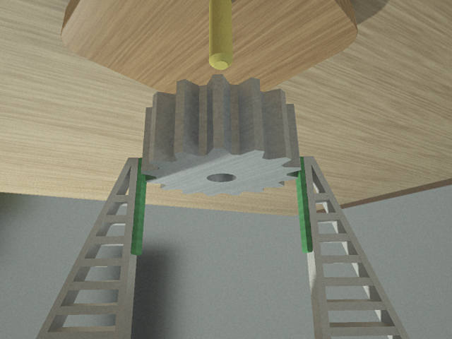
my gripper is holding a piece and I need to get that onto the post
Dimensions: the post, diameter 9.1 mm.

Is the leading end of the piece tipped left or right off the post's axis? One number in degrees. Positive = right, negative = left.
0
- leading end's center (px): [220, 119]
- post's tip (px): [220, 65]
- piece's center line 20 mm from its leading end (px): [221, 173]
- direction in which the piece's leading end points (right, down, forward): [-0.02, -0.95, 0.32]
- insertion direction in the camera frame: [-0.01, -0.95, 0.32]
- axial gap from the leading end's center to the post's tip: 22 mm
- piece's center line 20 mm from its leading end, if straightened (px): [221, 173]
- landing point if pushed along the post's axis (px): [220, 65]
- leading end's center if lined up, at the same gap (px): [221, 119]
